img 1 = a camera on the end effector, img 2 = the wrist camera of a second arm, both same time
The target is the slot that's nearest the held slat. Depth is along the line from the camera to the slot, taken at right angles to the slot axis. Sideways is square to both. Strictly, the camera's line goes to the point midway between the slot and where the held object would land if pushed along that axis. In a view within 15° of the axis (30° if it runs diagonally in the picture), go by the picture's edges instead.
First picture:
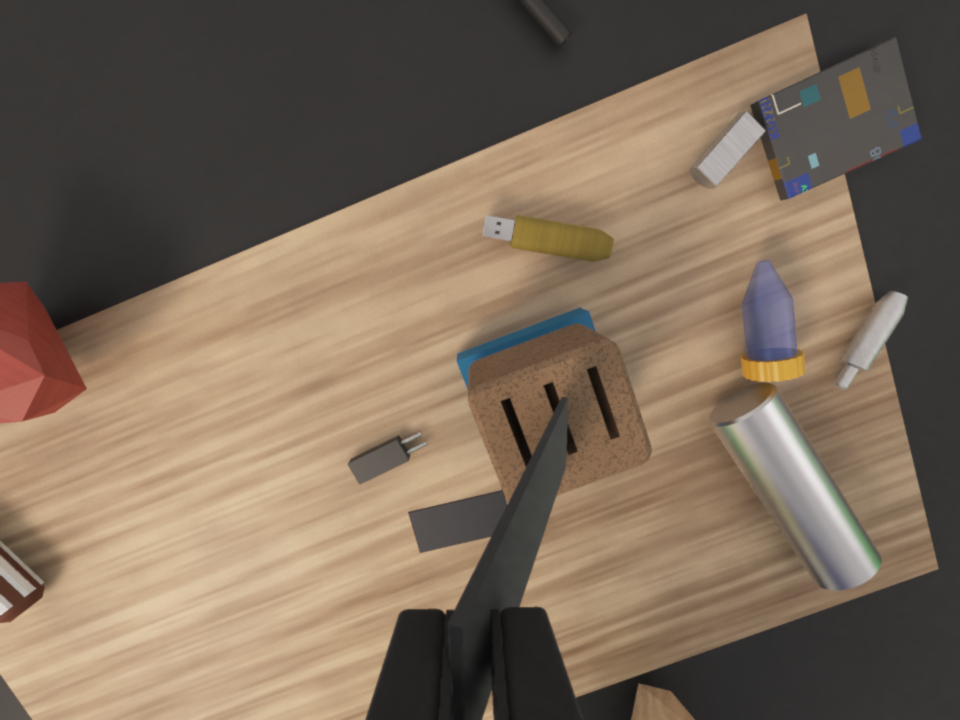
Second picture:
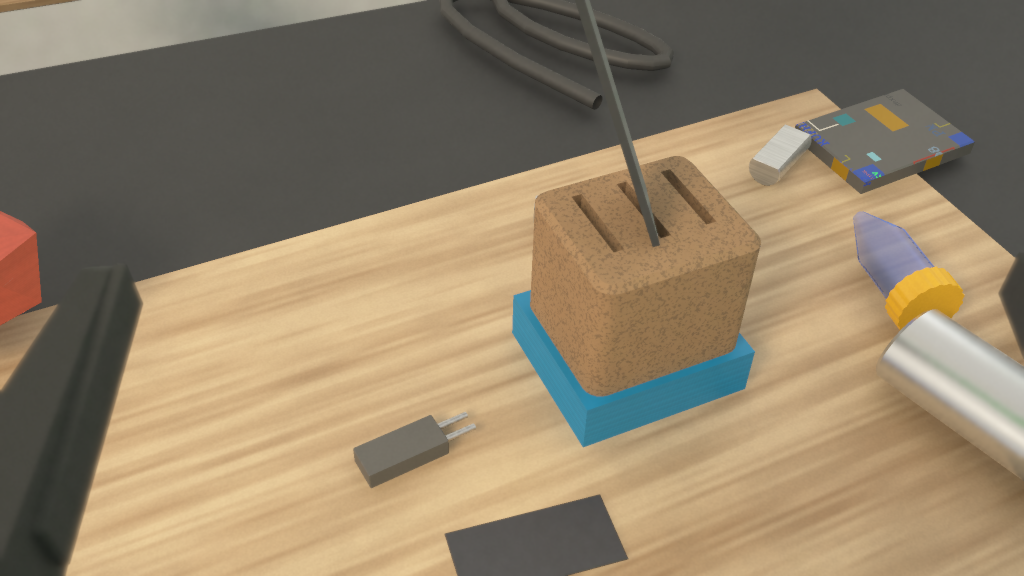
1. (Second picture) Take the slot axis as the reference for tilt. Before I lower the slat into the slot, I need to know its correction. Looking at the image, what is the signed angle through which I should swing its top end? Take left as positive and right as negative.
-18°
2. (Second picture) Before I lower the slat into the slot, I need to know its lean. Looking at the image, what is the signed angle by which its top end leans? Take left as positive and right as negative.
18°
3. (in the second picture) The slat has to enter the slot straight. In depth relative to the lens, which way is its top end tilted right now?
Toward the lens
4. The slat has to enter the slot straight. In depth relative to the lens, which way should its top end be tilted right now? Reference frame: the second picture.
Away from the lens
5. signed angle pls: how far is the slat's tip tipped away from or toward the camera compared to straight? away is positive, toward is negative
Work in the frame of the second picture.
+8°
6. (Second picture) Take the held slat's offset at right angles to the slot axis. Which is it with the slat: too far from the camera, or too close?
Too close to the camera, 3.9 mm.
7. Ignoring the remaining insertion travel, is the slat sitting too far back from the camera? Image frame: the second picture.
No.
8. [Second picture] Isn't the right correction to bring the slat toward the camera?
No
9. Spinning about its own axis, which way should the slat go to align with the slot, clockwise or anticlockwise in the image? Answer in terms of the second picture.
It should go anticlockwise.
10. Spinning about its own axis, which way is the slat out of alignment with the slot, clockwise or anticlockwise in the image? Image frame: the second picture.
It's out clockwise.
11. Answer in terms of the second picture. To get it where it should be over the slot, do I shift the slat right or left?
left
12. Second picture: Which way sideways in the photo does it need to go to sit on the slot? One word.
left
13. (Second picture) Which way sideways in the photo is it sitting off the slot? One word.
right
